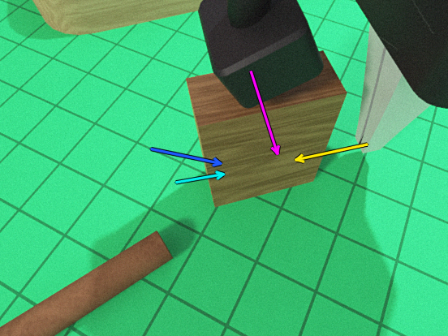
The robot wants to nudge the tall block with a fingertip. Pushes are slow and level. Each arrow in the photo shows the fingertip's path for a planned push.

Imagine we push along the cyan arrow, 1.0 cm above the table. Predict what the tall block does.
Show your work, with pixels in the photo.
The push goes from (176, 182) to (223, 174).
In the photo, it goes mostly right.
The center of mass is at (261, 139). Projected to the push's height, it's at (259, 168).
The push's line passes through the center of mass.
Pushing right, through the center of mass, slides it with almost no turn.
Answer: It slides along with almost no turn.
